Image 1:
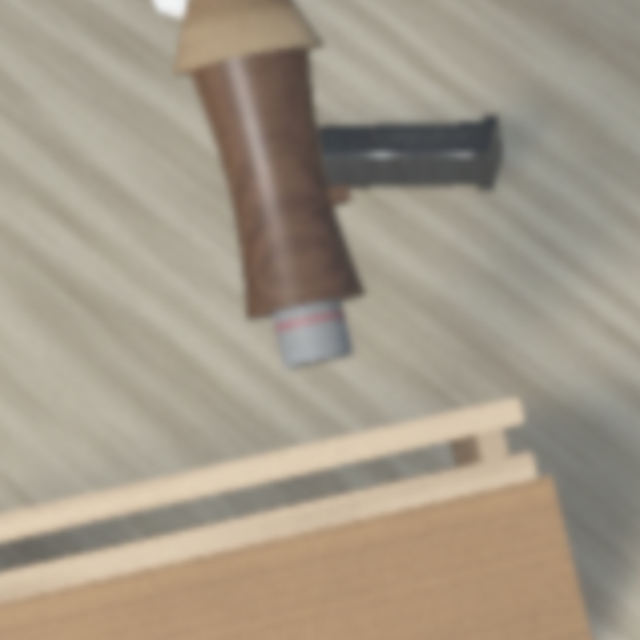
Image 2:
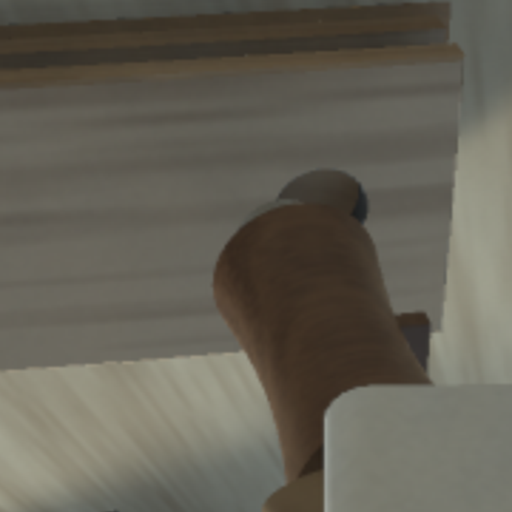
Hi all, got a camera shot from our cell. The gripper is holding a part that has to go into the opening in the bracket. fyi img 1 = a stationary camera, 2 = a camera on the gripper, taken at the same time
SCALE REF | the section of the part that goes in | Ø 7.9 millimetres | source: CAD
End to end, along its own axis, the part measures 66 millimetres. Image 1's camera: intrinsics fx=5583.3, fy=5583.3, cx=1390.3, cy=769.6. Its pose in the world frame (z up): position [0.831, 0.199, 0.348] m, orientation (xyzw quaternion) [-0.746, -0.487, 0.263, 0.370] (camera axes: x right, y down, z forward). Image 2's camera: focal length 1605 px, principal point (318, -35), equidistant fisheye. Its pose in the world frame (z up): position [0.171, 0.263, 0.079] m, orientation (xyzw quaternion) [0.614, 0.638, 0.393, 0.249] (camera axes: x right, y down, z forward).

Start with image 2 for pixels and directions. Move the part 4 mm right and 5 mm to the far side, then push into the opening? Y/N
Yes. It's already straight, so go ahead.

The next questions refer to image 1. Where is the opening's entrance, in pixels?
(389, 425)

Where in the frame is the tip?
(319, 361)

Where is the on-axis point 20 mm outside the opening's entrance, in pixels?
(346, 250)

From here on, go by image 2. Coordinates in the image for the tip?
(279, 239)

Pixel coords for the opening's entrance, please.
(320, 211)

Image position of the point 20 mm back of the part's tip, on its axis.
(338, 373)

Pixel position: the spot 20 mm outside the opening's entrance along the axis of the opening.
(375, 338)

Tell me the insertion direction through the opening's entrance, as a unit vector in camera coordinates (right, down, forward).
[-0.22, -0.37, 0.90]

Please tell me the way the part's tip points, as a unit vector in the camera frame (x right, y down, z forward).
[-0.23, -0.34, 0.91]

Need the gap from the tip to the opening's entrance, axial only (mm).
9 mm

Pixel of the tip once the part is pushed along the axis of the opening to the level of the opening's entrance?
(260, 187)

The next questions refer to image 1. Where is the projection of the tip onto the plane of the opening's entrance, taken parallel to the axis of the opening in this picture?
(337, 437)

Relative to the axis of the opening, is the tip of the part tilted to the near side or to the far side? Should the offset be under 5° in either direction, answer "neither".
neither

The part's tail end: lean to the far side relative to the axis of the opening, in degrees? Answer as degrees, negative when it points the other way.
2

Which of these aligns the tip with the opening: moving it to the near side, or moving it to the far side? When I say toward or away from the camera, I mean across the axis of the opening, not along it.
near side

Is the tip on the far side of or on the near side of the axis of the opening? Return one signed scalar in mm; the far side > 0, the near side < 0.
2
